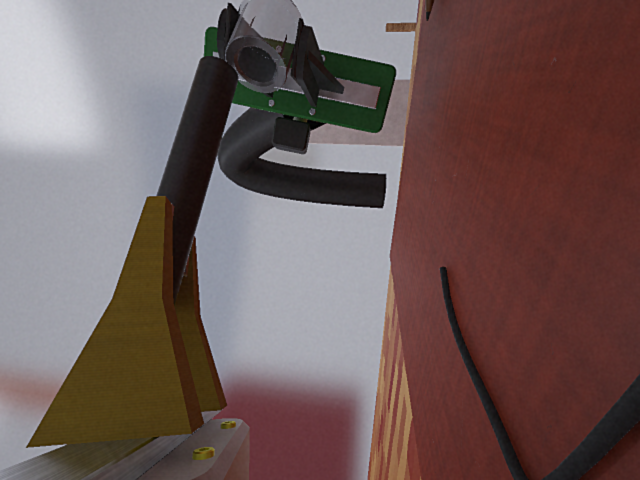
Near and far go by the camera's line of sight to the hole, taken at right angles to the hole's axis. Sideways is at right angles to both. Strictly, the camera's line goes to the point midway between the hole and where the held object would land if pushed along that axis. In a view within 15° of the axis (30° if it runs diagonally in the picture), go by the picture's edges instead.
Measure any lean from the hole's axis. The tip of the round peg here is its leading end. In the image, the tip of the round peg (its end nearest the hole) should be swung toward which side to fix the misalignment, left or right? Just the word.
right

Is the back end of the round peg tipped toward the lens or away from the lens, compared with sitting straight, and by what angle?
Away from the lens, 8.3°

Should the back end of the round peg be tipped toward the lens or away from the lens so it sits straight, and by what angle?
Toward the lens, 8.3°

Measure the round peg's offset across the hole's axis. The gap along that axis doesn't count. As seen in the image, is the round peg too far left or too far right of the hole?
Too far left

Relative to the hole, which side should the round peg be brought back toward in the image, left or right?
Right

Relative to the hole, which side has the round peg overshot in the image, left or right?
Left
